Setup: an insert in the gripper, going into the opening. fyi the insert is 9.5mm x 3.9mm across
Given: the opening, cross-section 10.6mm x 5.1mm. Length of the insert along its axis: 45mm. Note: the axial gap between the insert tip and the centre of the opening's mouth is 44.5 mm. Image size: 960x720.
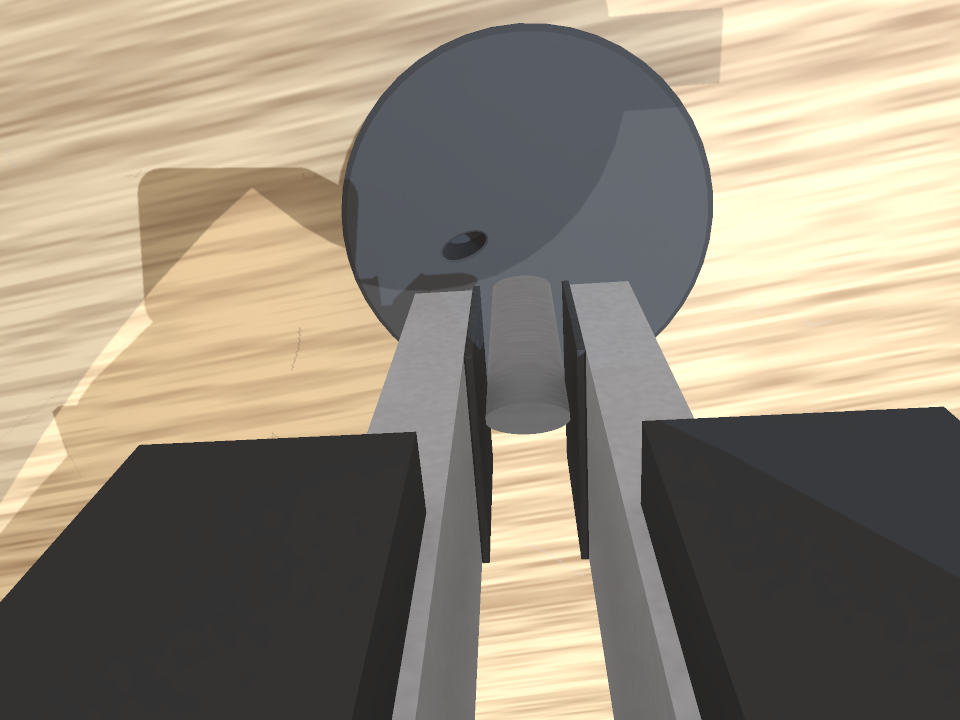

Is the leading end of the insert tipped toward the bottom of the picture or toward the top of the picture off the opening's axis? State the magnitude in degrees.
0°

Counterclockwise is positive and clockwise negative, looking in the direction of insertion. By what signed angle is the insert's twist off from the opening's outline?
-22°

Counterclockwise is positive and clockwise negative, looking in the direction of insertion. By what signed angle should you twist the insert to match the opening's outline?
+22°

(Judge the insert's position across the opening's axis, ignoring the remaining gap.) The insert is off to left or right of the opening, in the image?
Right

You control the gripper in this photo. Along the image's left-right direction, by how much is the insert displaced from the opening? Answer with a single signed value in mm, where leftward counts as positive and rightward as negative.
-12.0 mm

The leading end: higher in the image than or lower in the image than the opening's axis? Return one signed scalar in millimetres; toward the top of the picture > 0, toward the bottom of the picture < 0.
5.7

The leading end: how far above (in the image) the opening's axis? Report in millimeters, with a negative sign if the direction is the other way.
5.7

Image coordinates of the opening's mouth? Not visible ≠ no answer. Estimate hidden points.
(464, 246)

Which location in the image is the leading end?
(521, 287)

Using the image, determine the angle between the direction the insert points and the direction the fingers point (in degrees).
0

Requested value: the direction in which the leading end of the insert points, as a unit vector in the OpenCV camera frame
[0.04, -0.41, 0.91]

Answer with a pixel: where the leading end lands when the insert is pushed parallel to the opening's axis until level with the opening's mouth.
(518, 222)
